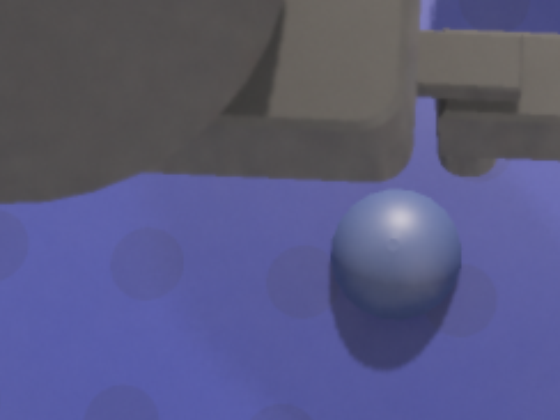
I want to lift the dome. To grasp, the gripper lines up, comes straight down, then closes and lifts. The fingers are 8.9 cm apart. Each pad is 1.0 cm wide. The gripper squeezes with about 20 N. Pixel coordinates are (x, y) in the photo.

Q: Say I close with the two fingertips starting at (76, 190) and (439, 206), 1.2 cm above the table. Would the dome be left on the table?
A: Yes.
